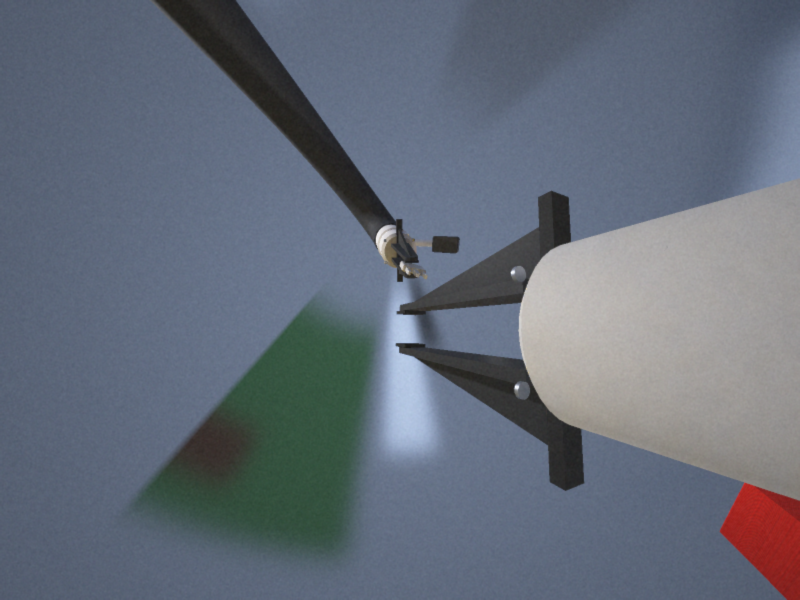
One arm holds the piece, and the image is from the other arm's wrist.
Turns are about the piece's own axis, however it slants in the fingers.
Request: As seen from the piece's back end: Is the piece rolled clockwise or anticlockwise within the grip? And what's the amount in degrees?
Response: 17 degrees anticlockwise

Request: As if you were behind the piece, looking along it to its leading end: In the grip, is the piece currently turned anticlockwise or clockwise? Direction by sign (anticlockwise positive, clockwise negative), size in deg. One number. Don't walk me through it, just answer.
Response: 17

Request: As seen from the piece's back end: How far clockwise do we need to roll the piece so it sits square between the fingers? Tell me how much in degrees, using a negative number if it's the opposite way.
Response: 17

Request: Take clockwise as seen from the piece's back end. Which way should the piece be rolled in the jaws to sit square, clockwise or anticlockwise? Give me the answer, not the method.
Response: clockwise
